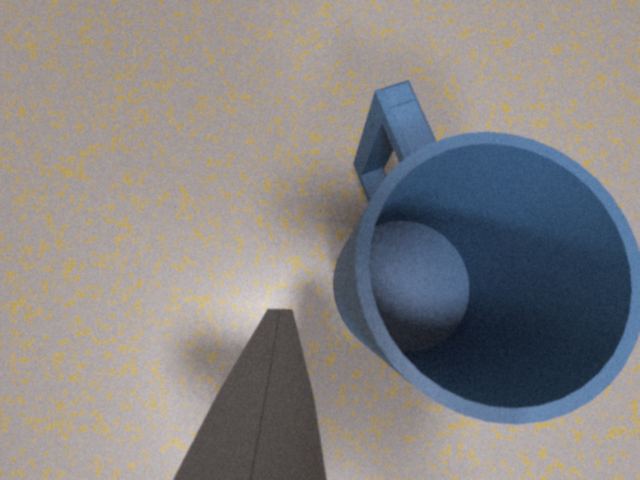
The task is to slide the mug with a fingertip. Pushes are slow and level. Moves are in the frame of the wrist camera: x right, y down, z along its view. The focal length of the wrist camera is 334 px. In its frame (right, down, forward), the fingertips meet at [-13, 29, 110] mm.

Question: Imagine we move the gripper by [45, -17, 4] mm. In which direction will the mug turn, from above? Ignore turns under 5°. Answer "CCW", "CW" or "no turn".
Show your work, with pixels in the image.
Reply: The push goes from [280, 326] to [414, 274].
In the image, it goes mostly right.
The center of mass is at [423, 265]. Projected to the push's height, it's at [444, 258].
The push's line passes through the center of mass.
Pushing right, through the center of mass, slides it with almost no turn.
Answer: no turn

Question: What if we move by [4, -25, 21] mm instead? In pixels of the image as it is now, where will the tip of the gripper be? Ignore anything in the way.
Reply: [296, 249]

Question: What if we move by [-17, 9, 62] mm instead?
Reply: [260, 313]

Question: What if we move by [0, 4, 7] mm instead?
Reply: [283, 334]

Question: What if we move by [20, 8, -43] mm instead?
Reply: [353, 421]
